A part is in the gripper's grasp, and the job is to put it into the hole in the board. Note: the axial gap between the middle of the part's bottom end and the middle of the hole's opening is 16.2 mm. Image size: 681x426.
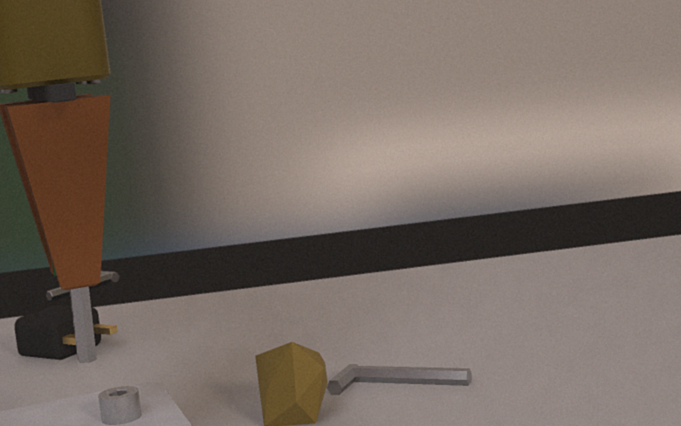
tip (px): (87, 360)
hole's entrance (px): (118, 392)
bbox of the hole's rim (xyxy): [108, 389, 127, 395]
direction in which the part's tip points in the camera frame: [0.07, 0.98, 0.17]
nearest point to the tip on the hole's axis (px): (113, 354)
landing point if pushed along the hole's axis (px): (92, 398)
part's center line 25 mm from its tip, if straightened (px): (79, 300)
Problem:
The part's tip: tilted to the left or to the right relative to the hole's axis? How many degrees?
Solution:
left, 1°
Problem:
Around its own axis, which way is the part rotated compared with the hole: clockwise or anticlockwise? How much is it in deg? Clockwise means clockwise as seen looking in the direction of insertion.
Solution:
0°
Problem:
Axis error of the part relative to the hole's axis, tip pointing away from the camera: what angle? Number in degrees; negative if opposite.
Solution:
2
